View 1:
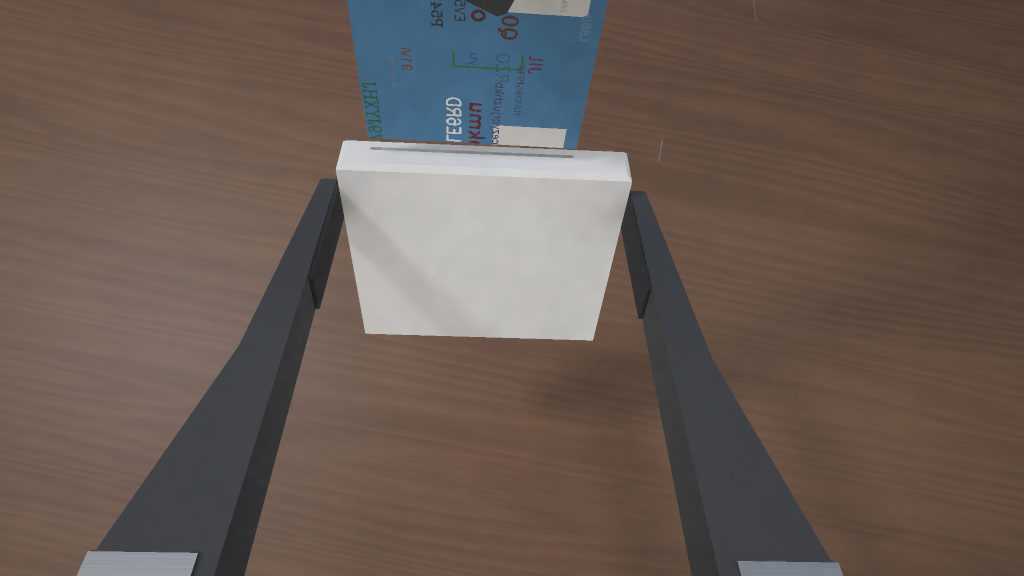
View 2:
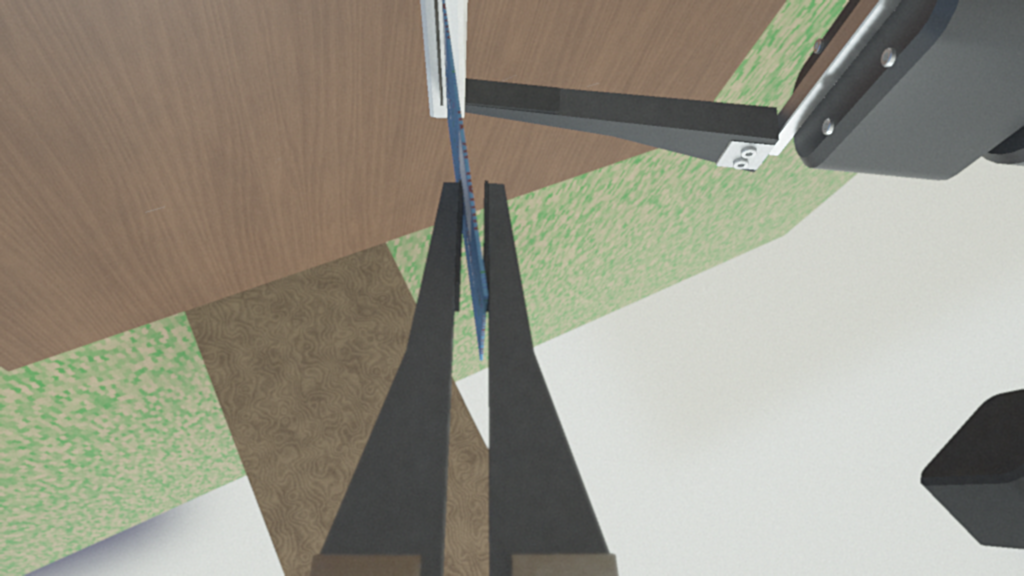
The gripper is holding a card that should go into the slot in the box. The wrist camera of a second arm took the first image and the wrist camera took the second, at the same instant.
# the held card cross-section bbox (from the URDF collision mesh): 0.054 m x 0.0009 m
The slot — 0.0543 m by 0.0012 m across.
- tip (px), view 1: (473, 142)
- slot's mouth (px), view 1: (472, 152)
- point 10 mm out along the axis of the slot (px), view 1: (473, 121)
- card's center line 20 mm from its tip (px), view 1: (475, 81)
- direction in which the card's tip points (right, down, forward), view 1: [-0.07, 0.54, 0.84]
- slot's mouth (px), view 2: (438, 52)
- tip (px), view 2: (446, 65)
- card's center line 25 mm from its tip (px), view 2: (455, 135)
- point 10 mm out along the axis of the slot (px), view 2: (437, 79)
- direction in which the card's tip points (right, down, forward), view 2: [-0.15, -0.92, 0.35]
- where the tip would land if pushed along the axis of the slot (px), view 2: (446, 52)
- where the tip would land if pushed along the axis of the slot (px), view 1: (473, 158)

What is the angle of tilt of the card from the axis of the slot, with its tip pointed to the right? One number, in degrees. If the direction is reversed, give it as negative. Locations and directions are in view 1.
-0.6

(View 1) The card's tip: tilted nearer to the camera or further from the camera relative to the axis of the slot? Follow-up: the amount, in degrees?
8.3° further

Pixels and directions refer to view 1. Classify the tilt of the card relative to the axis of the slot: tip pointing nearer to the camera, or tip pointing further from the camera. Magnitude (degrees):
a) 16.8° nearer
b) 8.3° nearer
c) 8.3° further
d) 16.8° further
c

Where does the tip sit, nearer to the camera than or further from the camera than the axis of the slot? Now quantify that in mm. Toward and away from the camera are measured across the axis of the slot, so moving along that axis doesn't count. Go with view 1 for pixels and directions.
2.4 mm nearer
